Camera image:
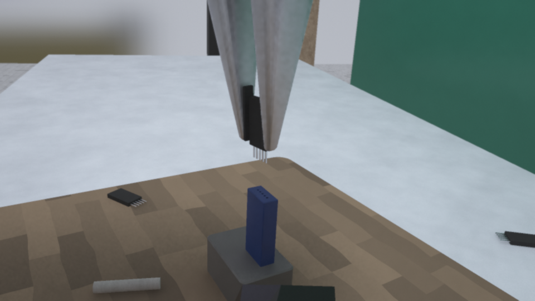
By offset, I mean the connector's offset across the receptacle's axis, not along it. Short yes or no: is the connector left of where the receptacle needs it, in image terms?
Yes
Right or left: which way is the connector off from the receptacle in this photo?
It's off to the left.
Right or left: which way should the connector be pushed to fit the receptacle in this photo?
It should be pushed to the right.
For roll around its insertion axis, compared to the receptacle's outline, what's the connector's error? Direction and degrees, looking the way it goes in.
Counterclockwise 8.5°
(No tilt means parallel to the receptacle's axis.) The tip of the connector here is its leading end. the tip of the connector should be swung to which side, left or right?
left
